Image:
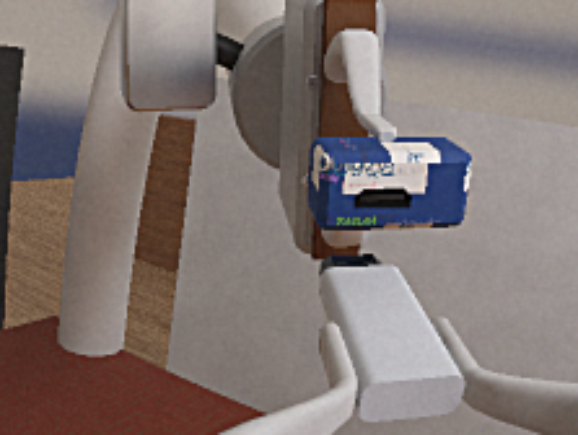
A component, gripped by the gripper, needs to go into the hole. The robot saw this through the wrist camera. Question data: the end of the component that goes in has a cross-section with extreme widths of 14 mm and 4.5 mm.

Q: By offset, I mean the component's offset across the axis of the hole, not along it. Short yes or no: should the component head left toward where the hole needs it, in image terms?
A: No
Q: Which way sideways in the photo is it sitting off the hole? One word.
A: left
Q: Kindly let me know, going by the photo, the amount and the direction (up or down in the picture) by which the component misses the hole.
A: Down, 11 mm
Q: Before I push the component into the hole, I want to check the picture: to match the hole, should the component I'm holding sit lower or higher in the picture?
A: higher
